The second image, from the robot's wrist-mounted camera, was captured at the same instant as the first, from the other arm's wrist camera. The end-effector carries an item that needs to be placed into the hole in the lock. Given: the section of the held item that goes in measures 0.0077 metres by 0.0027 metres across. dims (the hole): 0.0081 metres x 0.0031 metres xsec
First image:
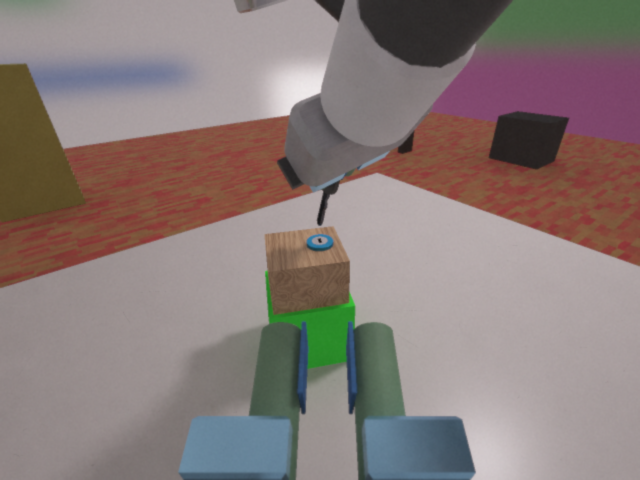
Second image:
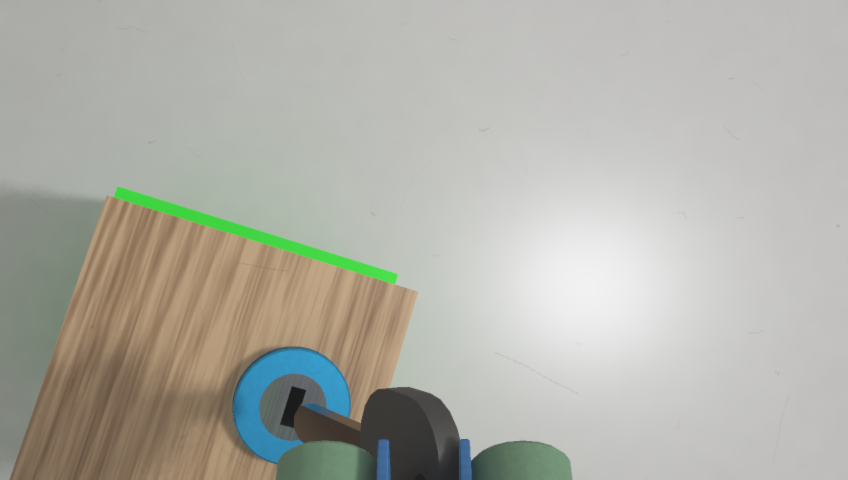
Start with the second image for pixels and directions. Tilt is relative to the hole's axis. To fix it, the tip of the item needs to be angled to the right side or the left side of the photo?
It needs to be angled to the right side.
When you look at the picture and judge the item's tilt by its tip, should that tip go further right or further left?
The tip should go further right.
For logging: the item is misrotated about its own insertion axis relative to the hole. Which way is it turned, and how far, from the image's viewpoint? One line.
counterclockwise 17.2 degrees
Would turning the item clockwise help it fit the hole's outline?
Yes.
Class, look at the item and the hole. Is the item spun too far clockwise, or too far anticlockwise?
anticlockwise
